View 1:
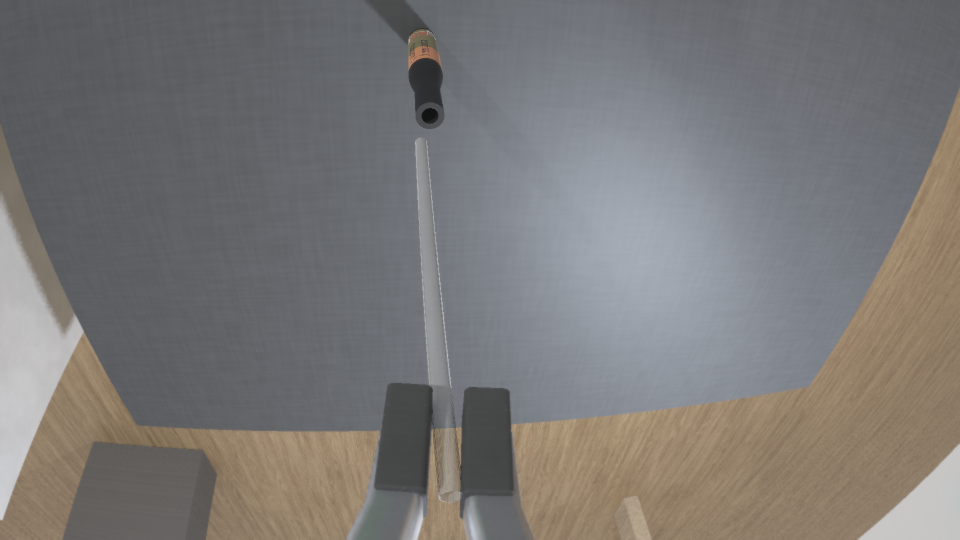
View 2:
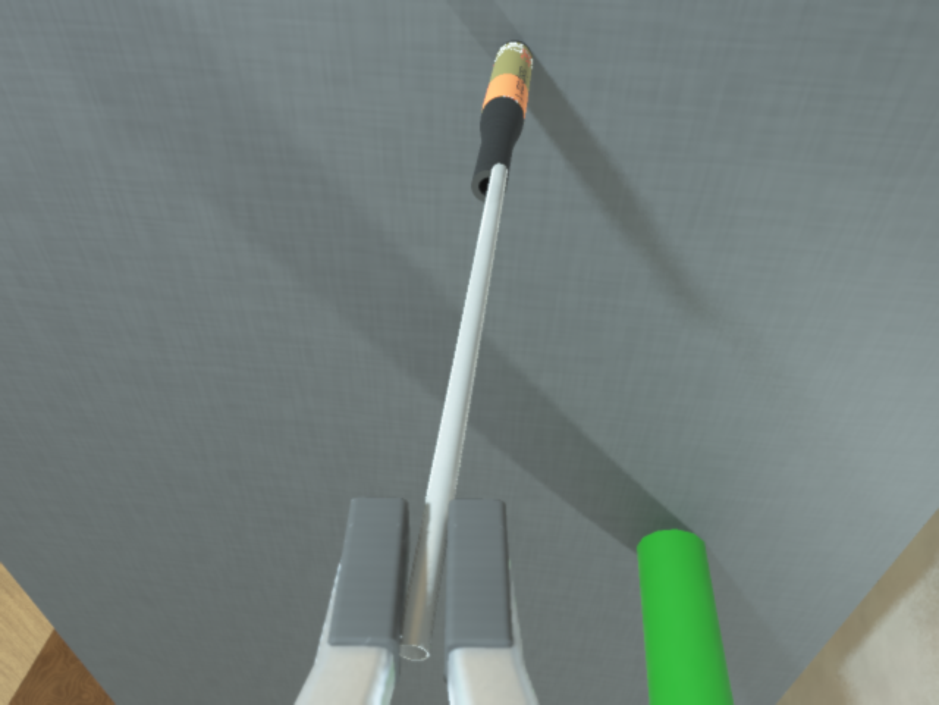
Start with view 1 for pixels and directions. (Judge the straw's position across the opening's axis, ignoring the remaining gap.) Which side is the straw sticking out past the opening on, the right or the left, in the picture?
left

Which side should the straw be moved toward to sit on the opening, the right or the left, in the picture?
right

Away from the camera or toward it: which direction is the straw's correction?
Toward the camera.
